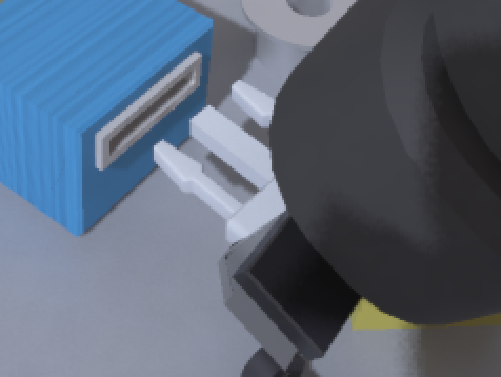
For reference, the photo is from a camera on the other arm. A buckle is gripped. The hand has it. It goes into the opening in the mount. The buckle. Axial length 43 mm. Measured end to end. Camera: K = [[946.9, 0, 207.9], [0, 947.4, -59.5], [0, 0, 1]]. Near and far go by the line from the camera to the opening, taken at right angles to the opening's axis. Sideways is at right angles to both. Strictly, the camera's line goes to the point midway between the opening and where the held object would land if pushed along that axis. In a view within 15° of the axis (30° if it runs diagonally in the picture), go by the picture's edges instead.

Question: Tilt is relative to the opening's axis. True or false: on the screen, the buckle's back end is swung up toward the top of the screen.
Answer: False
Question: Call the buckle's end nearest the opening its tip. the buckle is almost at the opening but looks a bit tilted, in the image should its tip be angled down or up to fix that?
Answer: its tip should be angled down.
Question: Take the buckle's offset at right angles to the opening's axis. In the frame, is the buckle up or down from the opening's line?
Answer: It's up from the line in the frame.
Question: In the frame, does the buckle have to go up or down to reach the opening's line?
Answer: It has to go down in the frame.
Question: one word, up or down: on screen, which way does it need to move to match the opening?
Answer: down
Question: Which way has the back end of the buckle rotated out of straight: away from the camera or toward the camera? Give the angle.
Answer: Toward the camera, 5°
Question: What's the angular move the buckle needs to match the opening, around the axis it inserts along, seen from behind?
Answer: 6 degrees clockwise
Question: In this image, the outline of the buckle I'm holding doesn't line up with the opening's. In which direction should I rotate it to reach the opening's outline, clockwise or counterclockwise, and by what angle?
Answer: Clockwise, 6°.
